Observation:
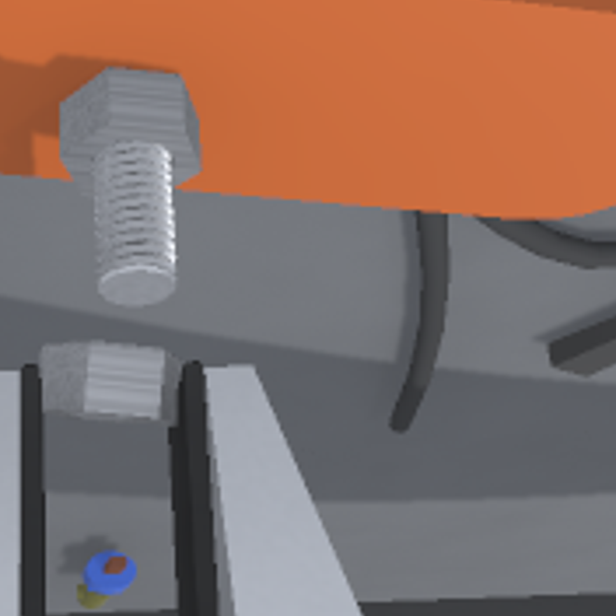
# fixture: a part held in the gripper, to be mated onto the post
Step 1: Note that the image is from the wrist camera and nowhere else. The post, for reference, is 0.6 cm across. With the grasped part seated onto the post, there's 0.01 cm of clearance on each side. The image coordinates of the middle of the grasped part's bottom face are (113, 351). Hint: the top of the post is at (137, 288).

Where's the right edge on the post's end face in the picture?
(177, 286)

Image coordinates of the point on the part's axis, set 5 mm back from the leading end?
(107, 416)

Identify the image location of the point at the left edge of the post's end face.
(97, 290)

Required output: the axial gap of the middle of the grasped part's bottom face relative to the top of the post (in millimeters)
2.5 mm

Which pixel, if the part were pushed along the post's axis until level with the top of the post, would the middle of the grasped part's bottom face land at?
(112, 321)

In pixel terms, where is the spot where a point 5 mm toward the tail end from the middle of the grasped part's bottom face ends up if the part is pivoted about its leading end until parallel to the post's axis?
(115, 411)

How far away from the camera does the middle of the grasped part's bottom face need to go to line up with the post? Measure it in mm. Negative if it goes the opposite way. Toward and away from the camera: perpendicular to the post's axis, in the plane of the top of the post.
-5.1

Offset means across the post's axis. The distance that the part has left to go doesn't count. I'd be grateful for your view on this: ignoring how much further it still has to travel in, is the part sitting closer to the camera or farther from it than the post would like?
farther

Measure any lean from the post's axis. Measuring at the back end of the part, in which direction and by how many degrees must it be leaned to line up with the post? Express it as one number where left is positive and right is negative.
-7°

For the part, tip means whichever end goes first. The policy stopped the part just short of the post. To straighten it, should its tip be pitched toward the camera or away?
Its tip should be pitched away from the camera.

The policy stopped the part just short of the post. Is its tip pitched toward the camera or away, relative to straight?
Its tip is pitched toward the camera.
